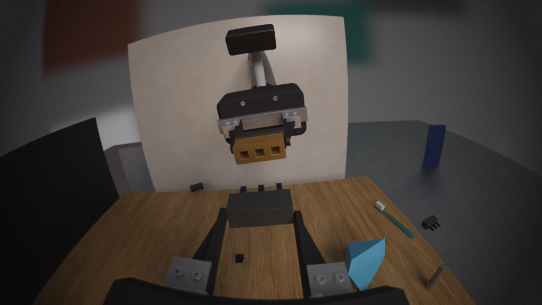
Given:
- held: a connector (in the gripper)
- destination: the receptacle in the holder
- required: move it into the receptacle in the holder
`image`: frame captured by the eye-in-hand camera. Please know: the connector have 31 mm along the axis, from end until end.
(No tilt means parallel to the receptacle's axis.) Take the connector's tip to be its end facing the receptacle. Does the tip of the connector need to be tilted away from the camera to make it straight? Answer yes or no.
no

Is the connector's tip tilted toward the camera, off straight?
No.

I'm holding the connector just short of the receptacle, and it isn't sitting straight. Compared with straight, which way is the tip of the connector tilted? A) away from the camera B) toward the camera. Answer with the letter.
A

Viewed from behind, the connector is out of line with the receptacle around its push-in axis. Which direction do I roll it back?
Counterclockwise

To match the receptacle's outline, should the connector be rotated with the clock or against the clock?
against

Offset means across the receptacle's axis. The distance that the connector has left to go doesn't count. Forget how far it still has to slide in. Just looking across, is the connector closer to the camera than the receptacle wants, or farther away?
farther away

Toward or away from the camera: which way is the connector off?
Away from the camera

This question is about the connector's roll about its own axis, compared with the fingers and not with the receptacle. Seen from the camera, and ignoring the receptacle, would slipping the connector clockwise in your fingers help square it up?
Yes

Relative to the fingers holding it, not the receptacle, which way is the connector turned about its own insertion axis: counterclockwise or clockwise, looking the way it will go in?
Counterclockwise

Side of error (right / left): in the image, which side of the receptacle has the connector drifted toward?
Right

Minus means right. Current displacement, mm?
-2.7 mm

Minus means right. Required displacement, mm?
2.7 mm
